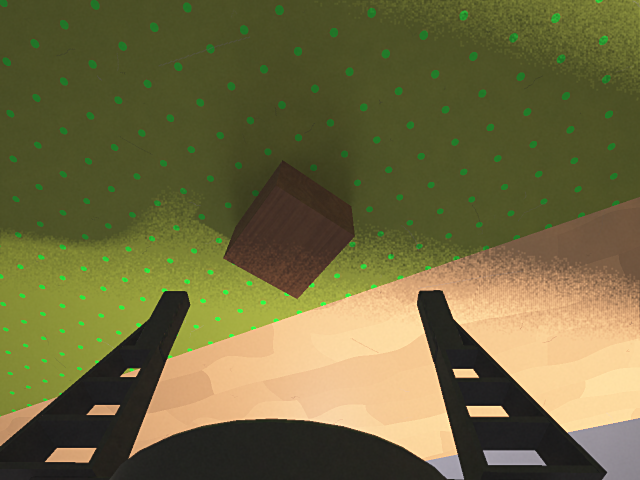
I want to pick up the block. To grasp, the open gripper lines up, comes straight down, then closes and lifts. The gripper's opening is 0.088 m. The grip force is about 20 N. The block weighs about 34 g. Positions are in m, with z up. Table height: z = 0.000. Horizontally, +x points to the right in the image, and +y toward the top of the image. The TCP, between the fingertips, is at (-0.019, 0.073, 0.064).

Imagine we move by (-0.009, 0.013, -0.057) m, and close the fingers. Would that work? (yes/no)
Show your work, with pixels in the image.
Open fingertips: (201, 202) and (380, 201)
Their height above the table: 0.007 m
Way in: clear.
The fingers overlap it by 0.022 m from their tips.
They meet a corner or a slope.
That's too steep for friction to hold.
Answer: no
